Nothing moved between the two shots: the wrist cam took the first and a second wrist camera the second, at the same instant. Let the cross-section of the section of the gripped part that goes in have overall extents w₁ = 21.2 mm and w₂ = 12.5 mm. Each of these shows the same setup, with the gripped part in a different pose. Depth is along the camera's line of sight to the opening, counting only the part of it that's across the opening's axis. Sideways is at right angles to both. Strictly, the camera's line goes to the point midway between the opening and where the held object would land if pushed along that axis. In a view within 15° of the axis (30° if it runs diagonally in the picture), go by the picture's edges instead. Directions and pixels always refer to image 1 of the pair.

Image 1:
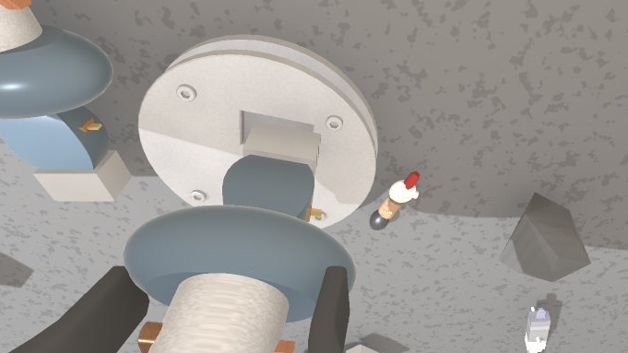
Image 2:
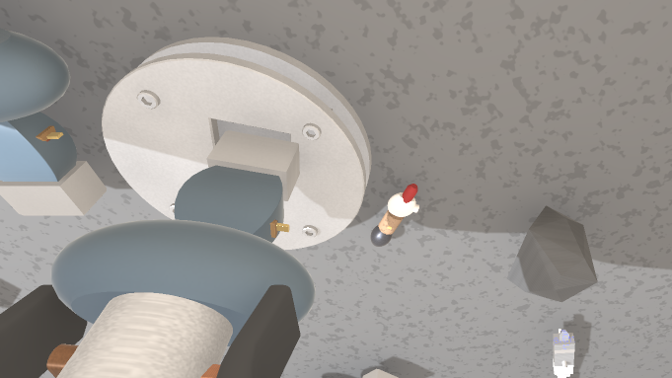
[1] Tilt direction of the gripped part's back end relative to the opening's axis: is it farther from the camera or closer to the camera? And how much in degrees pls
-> farther, 1°
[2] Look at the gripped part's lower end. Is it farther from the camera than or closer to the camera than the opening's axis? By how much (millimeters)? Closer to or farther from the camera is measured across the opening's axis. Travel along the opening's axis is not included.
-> farther, 0.3 mm
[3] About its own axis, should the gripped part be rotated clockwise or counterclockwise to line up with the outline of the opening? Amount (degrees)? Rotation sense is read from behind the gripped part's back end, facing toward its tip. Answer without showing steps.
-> 0°
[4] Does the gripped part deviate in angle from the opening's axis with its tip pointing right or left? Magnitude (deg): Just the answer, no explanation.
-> left, 1°
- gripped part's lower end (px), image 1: (288, 141)

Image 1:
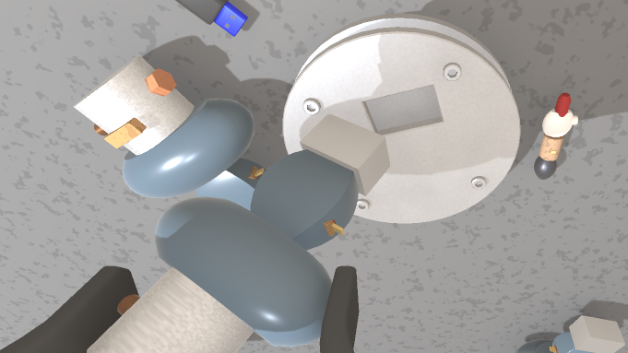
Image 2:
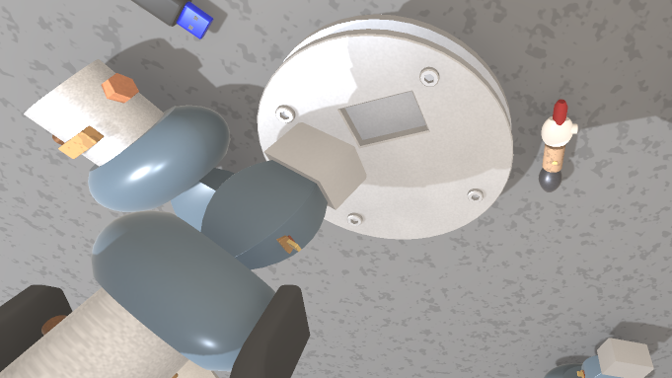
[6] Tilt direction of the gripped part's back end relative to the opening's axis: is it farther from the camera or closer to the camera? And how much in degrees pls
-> farther, 17°
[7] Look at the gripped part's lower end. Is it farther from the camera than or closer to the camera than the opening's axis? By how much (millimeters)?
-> farther, 4.4 mm
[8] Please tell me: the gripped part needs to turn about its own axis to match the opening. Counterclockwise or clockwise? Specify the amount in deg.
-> counterclockwise, 14°
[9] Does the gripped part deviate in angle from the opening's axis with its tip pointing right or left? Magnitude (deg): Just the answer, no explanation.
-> right, 29°
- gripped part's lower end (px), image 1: (360, 138)
